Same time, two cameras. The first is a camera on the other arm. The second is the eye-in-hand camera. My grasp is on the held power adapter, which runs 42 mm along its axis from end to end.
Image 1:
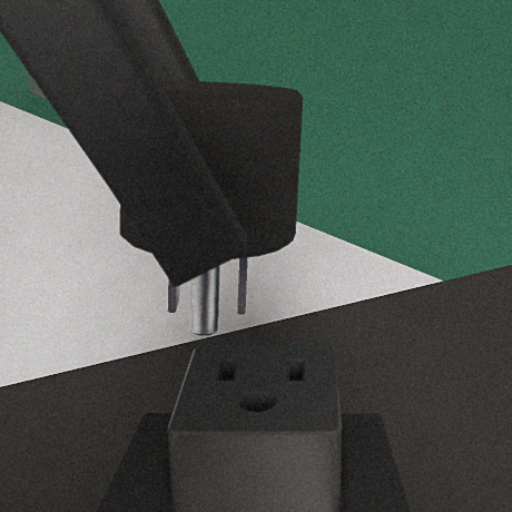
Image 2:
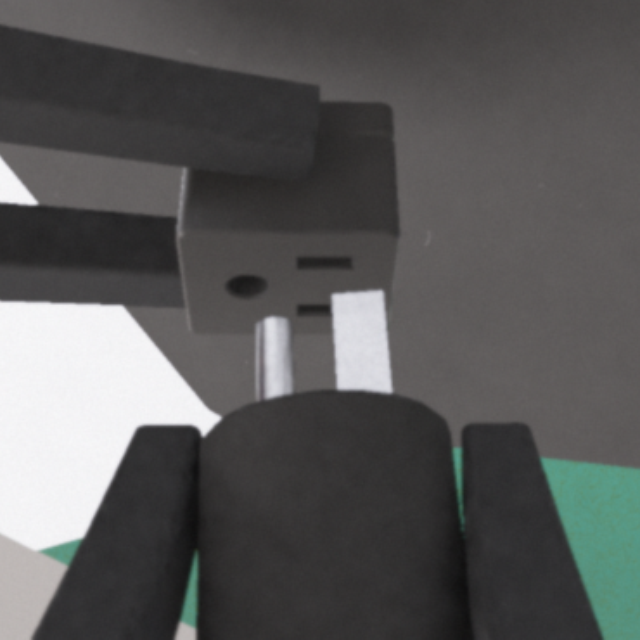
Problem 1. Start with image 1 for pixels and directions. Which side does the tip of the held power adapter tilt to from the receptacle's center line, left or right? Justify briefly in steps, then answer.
Tip at [206, 318]
30 mm back along its center line: [211, 155]
If it were straight, that would be at [199, 156]
The difference has a component of 11.2 px right
At about 5.82 px/mm, that's 11.2 / 5.82 = 1.9 mm
Its tail end leans asin(1.9 / 30) = 4° that way, so its tip points left
Answer: left
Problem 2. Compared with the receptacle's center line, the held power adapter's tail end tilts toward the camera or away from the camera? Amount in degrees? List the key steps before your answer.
If it were straight, the held power adapter would be seen about 66° from end-on
It's seen about 68° from end-on
Its tail end leans 68 - 66 = 2° away from the camera, so its tip points toward the camera
Answer: away, 2°
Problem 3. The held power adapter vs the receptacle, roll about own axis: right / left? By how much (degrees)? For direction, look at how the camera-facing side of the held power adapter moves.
right, 5°
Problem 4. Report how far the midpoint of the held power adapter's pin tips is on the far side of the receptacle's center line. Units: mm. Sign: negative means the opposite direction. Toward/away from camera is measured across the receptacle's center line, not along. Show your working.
Image 1: tip at [206, 318], receptacle at [259, 383]
Image 2: tip at [319, 318], receptacle at [289, 287]
Let g be the gap along the axis, d the offset away from image 1's camera, and s the offset to the right in image 1
s ≈ -9.3 mm
In image 1 it looks 11.6 mm out along the axis: 0.87 g + 0.49 d + 0.02 s = 11.6
In image 2 it looks 4.1 mm across the axis (right is positive): 0.99 d + 0.13 s = 4.1
Solving: g = 10.5 mm, d = 5.4 mm
Answer: 5.4
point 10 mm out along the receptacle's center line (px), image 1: [258, 331]
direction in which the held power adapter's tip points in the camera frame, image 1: [-0.05, 0.98, 0.17]
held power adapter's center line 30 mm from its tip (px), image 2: [331, 565]
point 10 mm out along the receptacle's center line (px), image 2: [287, 351]
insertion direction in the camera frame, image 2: [-0.02, -0.72, 0.69]
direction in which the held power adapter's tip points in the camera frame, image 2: [-0.07, -0.76, 0.65]
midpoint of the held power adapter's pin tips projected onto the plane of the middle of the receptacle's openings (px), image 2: [319, 249]
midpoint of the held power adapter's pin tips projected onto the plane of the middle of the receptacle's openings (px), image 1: [208, 371]
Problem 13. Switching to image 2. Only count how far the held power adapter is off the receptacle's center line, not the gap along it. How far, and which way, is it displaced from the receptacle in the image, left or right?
4.2 mm right
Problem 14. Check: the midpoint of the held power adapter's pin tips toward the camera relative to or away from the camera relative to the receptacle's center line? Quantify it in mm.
toward, 9.9 mm
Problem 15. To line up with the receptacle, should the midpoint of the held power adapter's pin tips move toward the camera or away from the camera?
away
